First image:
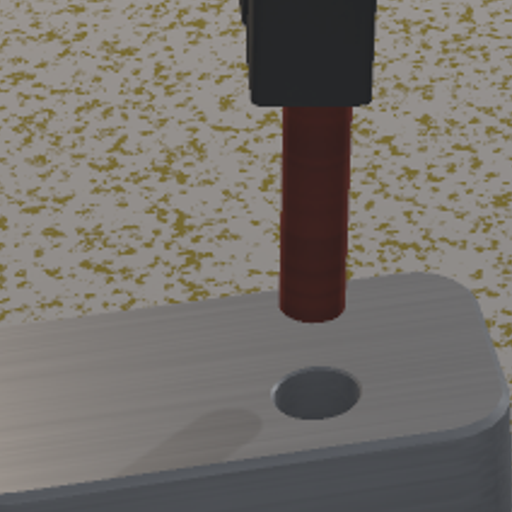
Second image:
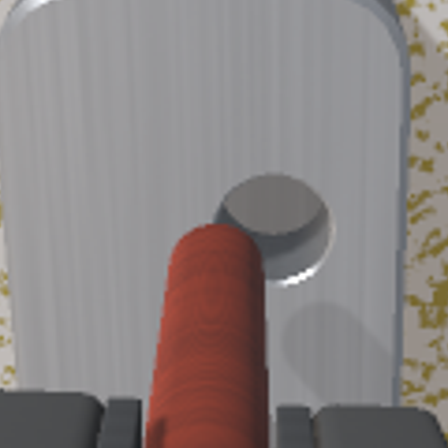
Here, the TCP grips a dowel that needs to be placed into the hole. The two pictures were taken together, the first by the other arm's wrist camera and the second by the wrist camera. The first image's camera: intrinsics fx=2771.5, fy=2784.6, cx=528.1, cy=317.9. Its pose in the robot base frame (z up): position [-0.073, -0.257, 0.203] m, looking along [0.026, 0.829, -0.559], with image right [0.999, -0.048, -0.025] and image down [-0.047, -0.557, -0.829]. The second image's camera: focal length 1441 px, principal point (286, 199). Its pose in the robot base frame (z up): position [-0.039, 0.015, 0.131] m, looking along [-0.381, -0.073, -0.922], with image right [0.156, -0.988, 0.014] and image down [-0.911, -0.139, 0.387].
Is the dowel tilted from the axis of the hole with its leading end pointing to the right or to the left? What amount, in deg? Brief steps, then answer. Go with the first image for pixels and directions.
Leading end at (312, 304)
20 mm back along its center line: (316, 155)
If it were straight, that would be at (299, 155)
The difference has a component of 16.3 px to the right
At about 8.96 px/mm, that's 16.3 / 8.96 = 1.8 mm
Its back end leans asin(1.8 / 20) = 5° that way, so its leading end points to the left
Answer: Left, 5°
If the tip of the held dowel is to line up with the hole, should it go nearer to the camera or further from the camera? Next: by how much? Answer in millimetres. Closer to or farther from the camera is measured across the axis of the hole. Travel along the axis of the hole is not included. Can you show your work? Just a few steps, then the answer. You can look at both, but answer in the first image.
The first image: leading end at (312, 304), hole at (316, 392)
The second image: leading end at (216, 268), hole at (273, 230)
Let g be the gap along the axis, d the offset away from the first image's camera, and s the offset to the right in the first image
s ≈ 0.3 mm
In the first image it looks 10.2 mm out along the axis: 0.82 g + 0.58 d = 10.2
In the second image it looks -4.7 mm across the axis (right is positive): -0.99 d + 0.1 s = -4.7
Solving: g = 9.1 mm, d = 4.8 mm
Answer: Nearer, 4.8 mm
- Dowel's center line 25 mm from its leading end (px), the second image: (209, 403)
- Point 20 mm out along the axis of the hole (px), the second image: (275, 340)
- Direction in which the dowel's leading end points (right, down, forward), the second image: [-0.03, -0.30, 0.95]
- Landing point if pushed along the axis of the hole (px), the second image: (219, 223)
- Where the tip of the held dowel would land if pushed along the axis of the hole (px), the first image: (317, 369)
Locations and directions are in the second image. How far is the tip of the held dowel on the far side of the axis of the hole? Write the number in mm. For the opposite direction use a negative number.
-0.6
